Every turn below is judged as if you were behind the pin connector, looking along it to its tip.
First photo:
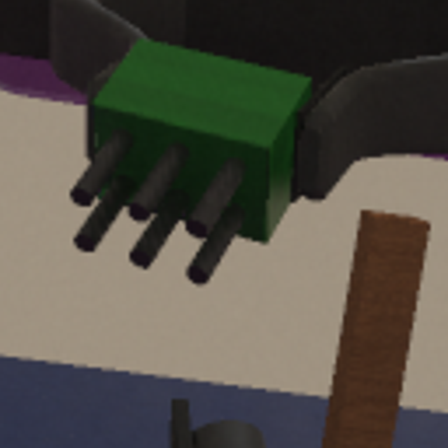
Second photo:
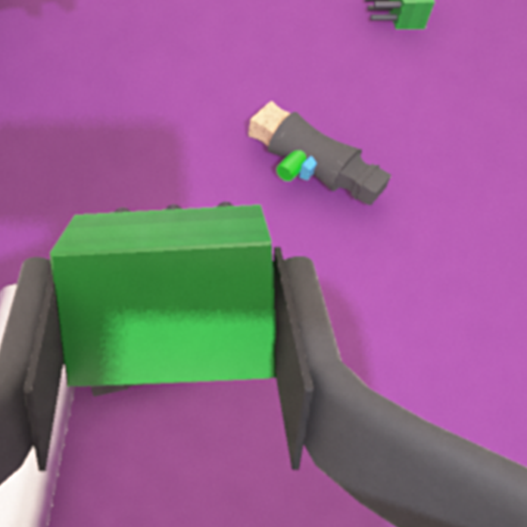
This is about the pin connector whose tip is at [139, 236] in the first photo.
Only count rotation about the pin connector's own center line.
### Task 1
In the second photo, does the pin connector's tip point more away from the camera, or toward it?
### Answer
away
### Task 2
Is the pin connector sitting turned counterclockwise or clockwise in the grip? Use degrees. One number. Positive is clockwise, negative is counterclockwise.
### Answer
-4
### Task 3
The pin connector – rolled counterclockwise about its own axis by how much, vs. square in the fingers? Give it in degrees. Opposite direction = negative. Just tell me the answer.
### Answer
4
